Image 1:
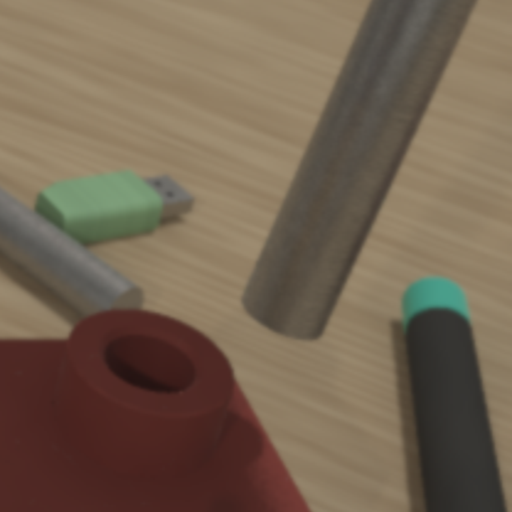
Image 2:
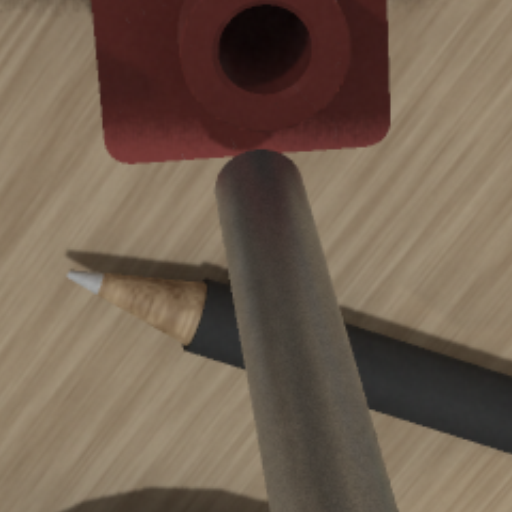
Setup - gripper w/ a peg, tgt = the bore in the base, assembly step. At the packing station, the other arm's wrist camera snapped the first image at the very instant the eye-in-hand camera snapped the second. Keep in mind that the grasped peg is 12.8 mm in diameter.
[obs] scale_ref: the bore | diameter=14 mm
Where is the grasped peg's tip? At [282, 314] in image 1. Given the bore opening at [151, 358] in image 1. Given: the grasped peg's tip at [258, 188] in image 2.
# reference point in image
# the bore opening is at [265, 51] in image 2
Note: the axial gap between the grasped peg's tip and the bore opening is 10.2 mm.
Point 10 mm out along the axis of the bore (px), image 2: [271, 72]
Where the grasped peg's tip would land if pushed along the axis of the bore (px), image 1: [264, 369]
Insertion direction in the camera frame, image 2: [0.00, -0.29, 0.96]
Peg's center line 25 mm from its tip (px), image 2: [281, 286]
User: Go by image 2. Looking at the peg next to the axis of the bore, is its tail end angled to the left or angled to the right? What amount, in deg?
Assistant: 1° right
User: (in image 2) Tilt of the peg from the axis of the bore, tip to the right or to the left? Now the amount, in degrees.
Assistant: 1° left
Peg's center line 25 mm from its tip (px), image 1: [347, 168]
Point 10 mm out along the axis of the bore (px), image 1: [166, 303]
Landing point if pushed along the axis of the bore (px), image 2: [253, 163]
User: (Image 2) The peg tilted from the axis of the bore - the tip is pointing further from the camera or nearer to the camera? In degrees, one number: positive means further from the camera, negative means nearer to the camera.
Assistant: -9
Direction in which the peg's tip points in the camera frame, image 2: [-0.05, -0.43, 0.90]
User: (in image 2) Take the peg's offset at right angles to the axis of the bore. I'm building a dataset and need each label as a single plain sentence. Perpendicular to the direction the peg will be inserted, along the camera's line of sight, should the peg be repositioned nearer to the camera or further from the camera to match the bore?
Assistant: It should be repositioned nearer to the camera.
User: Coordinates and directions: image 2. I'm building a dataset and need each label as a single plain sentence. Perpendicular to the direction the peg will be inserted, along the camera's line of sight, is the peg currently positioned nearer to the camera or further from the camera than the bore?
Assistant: It is positioned further from the camera.
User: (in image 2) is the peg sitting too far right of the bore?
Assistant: no
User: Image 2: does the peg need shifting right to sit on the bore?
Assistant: yes
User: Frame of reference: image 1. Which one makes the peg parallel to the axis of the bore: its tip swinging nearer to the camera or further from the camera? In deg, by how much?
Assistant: 6° further
